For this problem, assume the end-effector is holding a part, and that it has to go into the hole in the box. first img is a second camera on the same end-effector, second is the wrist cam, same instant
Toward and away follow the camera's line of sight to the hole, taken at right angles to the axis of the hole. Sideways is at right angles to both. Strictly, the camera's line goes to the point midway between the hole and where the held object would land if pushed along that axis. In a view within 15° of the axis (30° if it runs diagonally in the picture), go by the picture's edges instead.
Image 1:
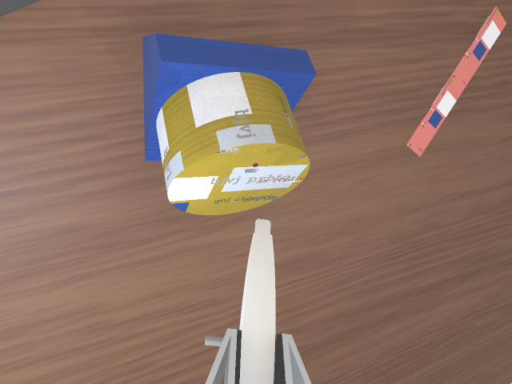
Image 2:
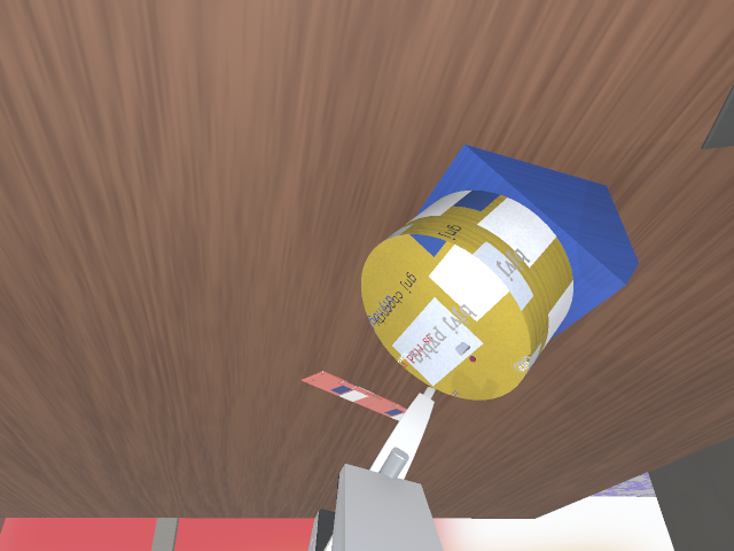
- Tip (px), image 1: (262, 220)
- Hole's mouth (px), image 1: (251, 170)
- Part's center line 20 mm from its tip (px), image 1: (259, 275)
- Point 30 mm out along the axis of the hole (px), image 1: (273, 246)
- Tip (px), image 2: (428, 392)
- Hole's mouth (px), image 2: (462, 348)
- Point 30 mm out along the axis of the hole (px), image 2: (404, 415)
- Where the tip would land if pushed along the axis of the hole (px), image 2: (466, 348)
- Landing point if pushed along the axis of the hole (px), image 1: (248, 169)

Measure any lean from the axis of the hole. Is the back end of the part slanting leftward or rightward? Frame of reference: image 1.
It slants leftward.

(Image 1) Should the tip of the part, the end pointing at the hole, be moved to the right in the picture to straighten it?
No

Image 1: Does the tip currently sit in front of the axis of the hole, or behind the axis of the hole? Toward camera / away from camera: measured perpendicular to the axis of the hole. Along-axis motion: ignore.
In front

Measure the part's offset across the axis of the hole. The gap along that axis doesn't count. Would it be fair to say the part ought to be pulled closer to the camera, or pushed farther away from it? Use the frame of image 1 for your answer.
pushed

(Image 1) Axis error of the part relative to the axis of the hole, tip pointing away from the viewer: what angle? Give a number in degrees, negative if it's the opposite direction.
14

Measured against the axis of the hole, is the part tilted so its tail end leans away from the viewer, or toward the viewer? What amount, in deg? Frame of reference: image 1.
14° toward

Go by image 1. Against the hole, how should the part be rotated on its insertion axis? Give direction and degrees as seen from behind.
Clockwise 12°

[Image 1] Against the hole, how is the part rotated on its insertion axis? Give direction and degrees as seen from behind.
Anticlockwise 12°

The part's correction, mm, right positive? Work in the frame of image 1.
0.9 mm

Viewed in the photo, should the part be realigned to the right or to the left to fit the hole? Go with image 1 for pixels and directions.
Right

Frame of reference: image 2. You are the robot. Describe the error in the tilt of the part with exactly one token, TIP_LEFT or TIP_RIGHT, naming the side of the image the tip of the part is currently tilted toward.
TIP_LEFT

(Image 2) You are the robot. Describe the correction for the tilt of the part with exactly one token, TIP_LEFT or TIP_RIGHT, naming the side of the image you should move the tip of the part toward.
TIP_RIGHT

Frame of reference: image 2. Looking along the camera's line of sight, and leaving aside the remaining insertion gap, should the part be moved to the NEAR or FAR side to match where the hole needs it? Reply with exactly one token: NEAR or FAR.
FAR
